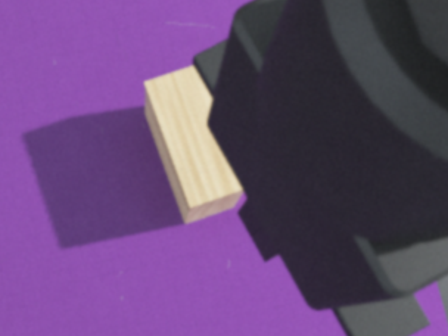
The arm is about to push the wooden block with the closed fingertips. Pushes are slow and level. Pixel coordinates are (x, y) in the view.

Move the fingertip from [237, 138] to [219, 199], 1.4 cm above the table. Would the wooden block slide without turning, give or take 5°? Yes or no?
No
